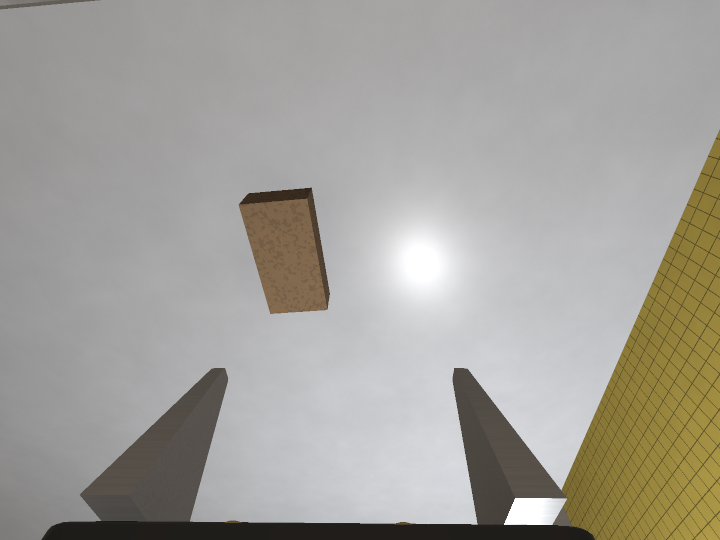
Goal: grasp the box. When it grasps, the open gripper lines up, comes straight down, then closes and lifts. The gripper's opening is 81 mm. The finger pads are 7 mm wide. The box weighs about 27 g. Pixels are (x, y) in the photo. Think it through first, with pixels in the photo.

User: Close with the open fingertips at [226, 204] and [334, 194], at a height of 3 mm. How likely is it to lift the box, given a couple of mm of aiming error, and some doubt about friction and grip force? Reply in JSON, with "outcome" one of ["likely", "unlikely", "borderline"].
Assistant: Way in: clear.
The fingers overlap it by 21 mm from their tips.
Width at the pads: 47 mm
Once gripped, the pads press on it head-on.
Weight: about 27 g
Center of mass: [289, 254], 42 mm horizontally from the middle of where it's gripped
The pads can hold that.
Answer: {"outcome": "likely"}
